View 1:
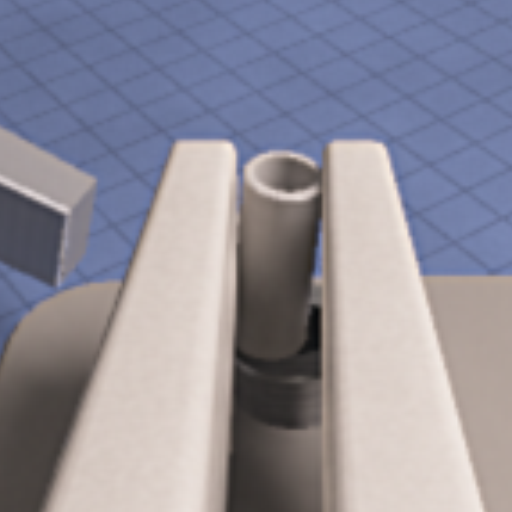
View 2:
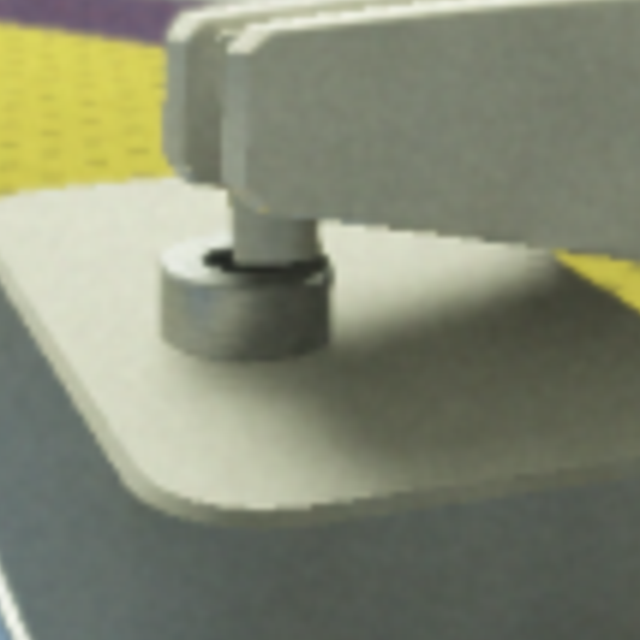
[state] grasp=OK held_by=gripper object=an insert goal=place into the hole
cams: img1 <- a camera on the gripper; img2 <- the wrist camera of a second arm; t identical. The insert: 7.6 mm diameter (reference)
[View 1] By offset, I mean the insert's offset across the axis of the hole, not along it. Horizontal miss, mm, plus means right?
-3.2 mm

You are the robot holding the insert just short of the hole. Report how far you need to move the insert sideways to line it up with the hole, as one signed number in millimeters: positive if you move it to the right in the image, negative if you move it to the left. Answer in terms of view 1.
+3.2 mm

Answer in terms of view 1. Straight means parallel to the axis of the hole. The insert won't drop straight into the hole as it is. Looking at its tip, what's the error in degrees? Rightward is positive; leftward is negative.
-12°

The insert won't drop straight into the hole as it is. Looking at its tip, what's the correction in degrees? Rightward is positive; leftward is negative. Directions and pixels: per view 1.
+12°

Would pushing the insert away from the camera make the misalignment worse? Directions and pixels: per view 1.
No
